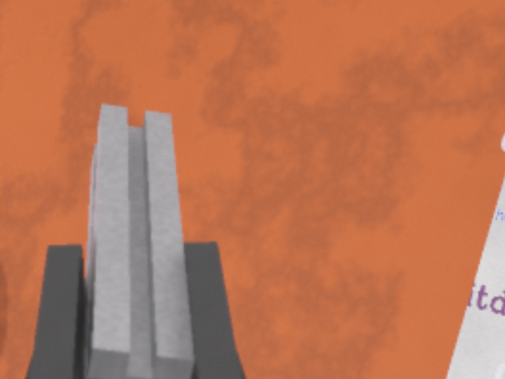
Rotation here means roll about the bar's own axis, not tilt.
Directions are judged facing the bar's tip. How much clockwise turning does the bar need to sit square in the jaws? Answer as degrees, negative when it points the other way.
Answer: 10
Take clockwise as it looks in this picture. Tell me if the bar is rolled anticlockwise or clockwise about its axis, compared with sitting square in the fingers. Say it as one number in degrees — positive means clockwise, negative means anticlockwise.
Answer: 10
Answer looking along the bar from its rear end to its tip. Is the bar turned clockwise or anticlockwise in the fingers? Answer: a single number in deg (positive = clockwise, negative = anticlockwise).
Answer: 10
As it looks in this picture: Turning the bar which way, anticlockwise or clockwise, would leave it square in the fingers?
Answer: Anticlockwise
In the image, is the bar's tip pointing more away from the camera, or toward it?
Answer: Away
